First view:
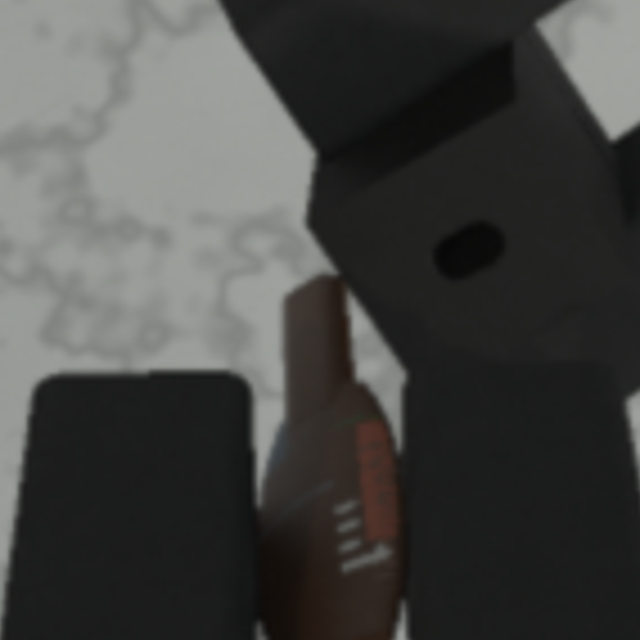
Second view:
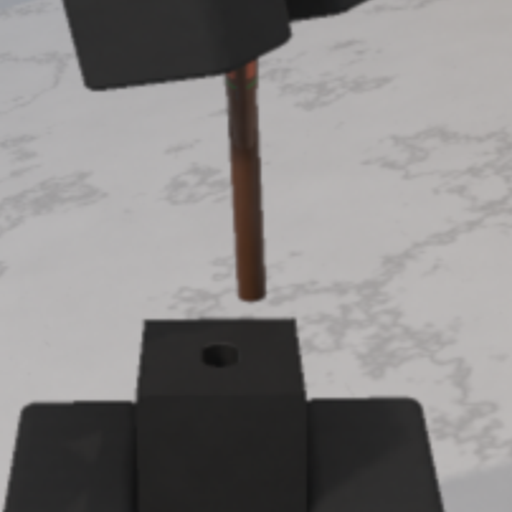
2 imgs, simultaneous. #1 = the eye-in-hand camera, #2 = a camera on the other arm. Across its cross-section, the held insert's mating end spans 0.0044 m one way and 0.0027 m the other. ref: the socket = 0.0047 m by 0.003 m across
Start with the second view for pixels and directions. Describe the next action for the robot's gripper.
Swing the held insert's rear end 2° right and 5° away from the camera, pivoting on its leading end. Shift the held insert 2.8 mm left and 9.3 mm towards the camera. Then slide it straight in.
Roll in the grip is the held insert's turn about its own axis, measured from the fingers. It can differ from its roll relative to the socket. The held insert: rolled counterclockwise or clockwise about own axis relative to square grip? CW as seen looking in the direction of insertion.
counterclockwise
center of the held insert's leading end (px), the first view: [314, 299]
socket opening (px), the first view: [468, 252]
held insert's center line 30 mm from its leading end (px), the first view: [331, 546]
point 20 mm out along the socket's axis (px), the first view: [467, 402]
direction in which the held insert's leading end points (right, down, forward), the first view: [-0.03, -0.23, 0.97]
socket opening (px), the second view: [220, 354]
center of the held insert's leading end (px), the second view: [251, 291]
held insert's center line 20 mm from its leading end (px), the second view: [241, 82]
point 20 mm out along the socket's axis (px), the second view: [216, 126]
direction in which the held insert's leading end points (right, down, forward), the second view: [0.06, 0.95, 0.29]
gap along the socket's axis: 1.9 mm
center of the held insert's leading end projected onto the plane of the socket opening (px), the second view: [252, 311]
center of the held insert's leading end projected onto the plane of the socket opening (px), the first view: [316, 286]
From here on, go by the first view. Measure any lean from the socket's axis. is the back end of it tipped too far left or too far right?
right
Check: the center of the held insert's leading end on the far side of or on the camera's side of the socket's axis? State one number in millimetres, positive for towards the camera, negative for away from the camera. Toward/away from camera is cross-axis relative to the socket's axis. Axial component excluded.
-3.1
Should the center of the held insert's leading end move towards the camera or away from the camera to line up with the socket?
towards
